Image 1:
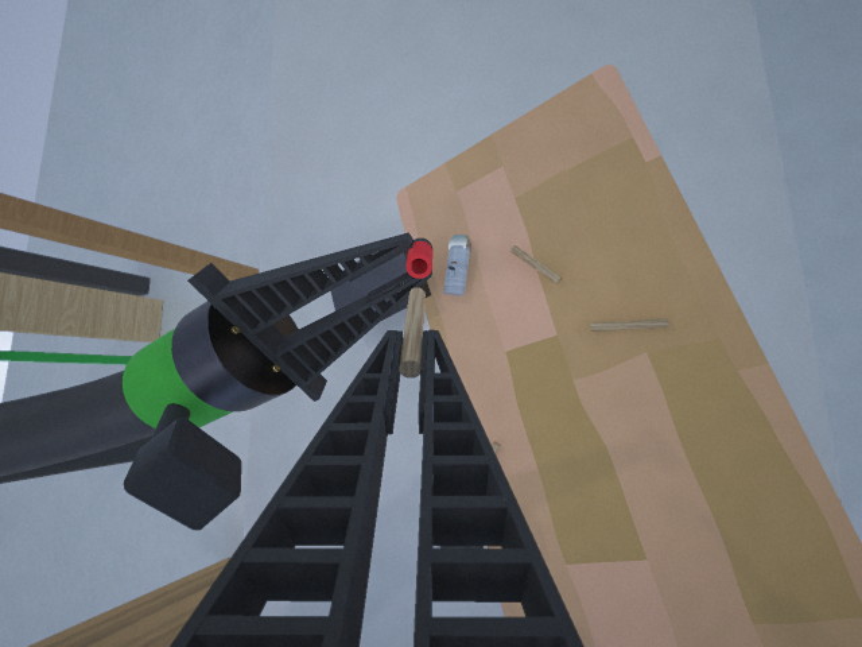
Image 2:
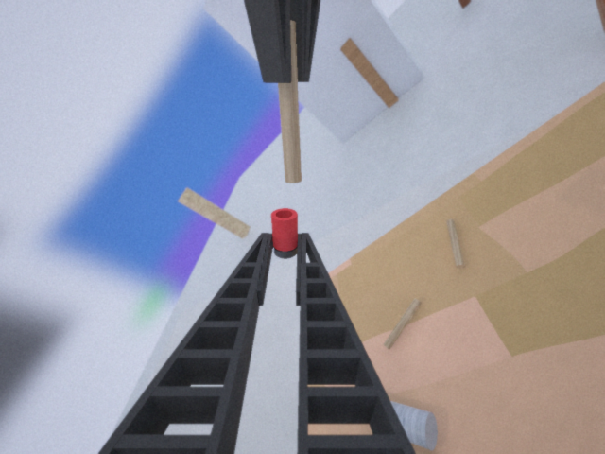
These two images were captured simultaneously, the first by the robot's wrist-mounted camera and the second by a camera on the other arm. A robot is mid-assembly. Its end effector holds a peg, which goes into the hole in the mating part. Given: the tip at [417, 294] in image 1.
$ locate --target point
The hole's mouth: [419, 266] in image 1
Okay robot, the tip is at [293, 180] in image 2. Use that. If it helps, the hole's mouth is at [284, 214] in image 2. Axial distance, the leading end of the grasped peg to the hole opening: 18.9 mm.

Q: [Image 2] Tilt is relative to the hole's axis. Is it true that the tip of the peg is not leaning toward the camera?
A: No

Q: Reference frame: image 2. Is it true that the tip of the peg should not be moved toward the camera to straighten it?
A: Yes

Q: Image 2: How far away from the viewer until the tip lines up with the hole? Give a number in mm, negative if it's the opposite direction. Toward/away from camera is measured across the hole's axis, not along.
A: 3.5

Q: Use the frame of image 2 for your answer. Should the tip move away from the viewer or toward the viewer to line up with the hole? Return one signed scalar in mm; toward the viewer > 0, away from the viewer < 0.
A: -3.5

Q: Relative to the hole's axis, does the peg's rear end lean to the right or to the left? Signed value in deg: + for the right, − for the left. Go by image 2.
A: -2

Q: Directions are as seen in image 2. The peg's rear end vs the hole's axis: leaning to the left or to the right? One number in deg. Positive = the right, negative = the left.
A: -2
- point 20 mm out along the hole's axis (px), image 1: [417, 284]
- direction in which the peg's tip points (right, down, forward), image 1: [0.00, -0.51, 0.86]
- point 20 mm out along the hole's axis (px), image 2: [282, 175]
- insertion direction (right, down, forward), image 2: [0.00, 0.86, 0.52]
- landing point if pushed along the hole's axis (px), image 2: [294, 217]
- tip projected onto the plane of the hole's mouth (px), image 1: [419, 277]
